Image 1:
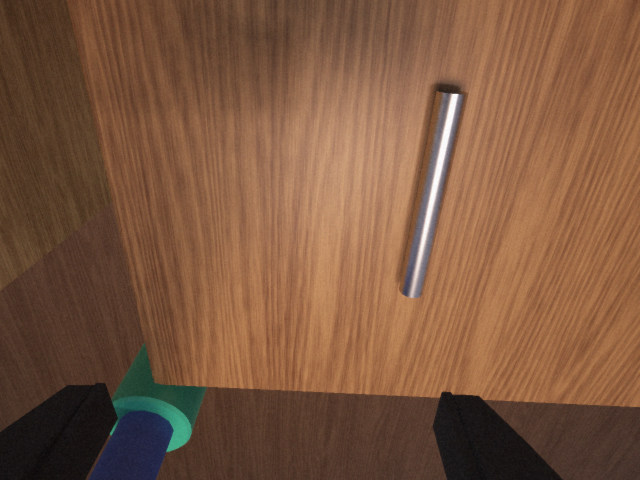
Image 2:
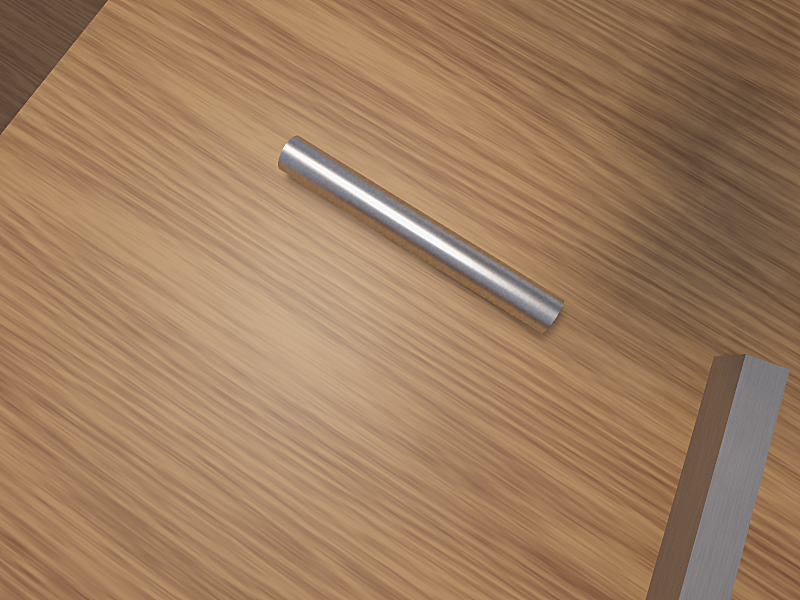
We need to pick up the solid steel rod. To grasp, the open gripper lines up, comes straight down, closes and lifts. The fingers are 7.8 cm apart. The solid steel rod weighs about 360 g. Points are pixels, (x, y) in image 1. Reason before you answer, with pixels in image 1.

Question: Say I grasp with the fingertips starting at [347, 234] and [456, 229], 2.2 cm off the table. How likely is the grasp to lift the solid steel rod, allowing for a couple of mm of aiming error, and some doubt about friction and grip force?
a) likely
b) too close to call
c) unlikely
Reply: Way in: clear.
Between the pads: nothing. They close 0.2 cm short of it.
Answer: c
